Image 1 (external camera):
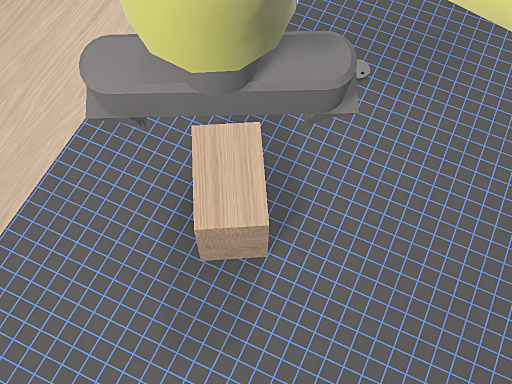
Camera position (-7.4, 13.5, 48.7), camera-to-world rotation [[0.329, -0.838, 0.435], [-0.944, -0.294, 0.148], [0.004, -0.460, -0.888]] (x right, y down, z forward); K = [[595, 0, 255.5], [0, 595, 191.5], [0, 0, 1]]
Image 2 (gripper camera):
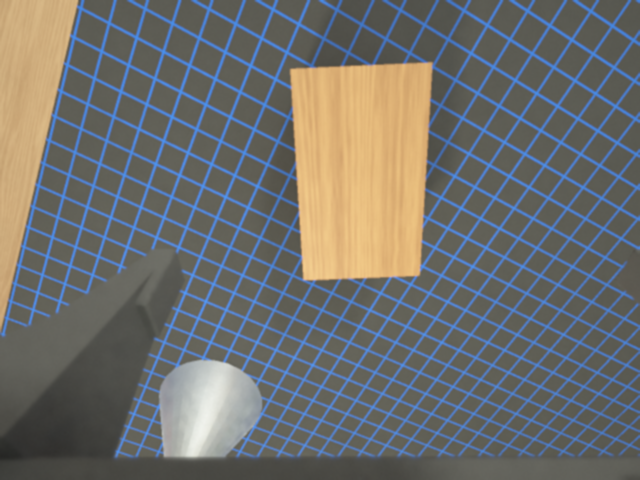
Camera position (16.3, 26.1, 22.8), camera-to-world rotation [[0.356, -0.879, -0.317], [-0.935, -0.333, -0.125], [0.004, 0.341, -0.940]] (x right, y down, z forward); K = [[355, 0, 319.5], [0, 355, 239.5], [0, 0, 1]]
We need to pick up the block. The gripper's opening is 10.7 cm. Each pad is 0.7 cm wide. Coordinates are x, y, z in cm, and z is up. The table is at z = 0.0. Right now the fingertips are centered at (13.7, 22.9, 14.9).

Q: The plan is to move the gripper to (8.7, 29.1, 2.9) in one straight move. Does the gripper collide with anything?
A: Yes.
